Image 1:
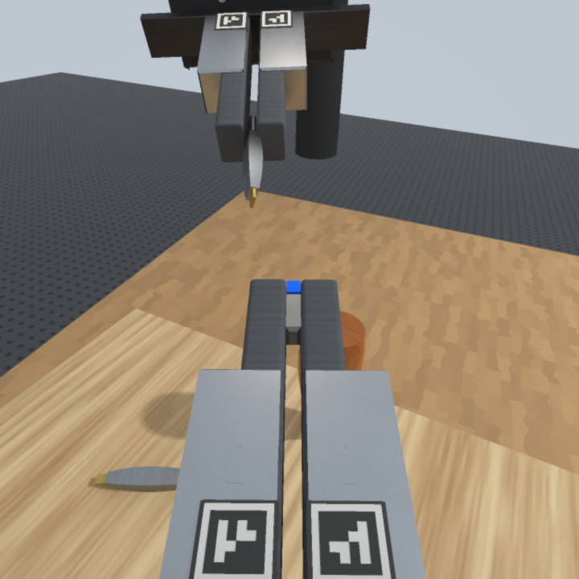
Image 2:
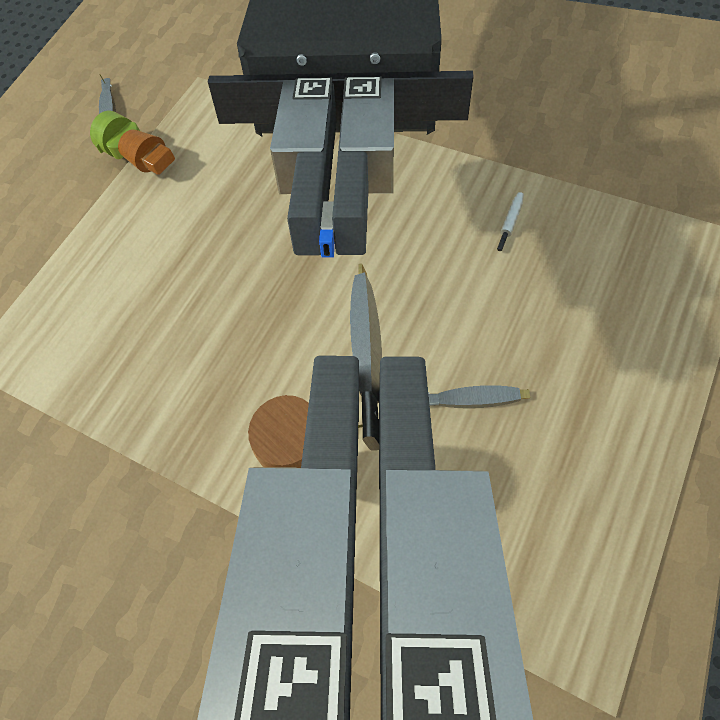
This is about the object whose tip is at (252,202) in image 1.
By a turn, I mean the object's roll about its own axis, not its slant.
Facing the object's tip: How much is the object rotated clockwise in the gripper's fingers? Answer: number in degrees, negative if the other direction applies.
20

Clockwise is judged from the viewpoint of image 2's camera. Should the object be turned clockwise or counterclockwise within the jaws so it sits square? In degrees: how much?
20° clockwise

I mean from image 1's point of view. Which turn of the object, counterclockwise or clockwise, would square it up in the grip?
Counterclockwise

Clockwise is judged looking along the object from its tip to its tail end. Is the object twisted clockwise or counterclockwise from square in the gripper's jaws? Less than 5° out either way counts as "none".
Clockwise
